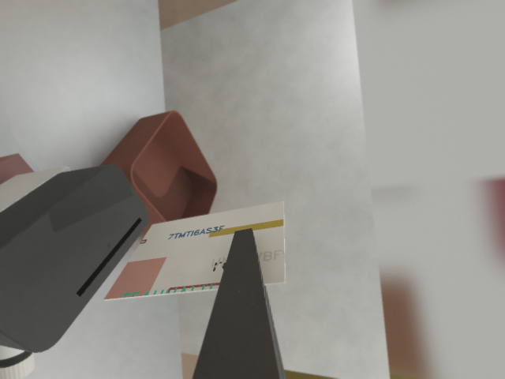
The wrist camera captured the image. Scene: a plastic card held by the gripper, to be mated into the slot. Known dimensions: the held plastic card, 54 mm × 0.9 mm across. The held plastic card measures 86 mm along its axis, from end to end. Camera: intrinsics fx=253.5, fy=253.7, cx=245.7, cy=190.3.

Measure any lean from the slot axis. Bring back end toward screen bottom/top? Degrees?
Toward screen bottom, 6.9°

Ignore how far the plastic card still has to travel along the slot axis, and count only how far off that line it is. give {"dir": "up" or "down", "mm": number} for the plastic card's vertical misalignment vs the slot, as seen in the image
{"dir": "down", "mm": 3.0}

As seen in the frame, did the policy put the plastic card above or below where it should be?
Below

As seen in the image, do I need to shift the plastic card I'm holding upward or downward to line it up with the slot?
upward

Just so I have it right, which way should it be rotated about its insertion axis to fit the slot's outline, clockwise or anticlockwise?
Anticlockwise

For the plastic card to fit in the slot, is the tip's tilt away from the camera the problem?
No

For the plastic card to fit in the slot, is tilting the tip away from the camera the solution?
Yes

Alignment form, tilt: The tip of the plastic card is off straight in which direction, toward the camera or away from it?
The tip is off straight by 4.5° toward the camera.
